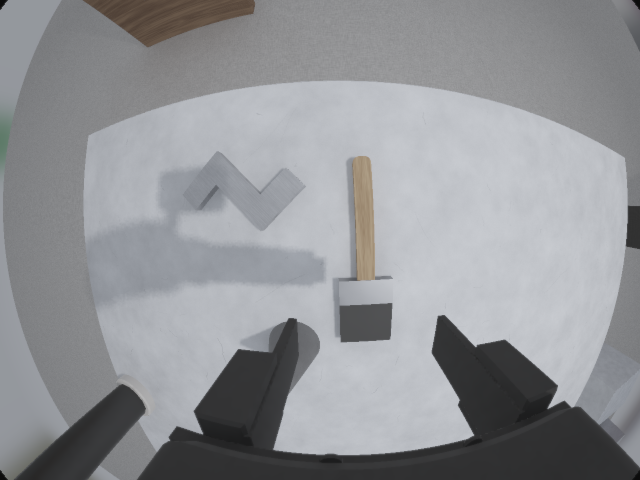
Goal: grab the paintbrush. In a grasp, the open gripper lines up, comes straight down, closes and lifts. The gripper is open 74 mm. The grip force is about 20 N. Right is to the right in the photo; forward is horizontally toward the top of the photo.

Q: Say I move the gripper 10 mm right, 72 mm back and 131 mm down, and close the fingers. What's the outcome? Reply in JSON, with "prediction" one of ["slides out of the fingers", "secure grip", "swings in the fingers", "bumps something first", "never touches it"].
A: {"prediction": "secure grip"}

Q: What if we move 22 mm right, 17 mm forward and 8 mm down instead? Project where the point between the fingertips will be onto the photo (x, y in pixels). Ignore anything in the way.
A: (408, 303)

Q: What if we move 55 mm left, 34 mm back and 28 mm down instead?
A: (280, 357)

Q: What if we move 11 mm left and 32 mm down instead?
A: (346, 314)

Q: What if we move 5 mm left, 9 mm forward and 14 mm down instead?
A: (357, 312)

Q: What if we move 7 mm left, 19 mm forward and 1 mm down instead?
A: (357, 305)

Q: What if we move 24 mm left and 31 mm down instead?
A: (325, 315)

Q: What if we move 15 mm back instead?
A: (366, 362)
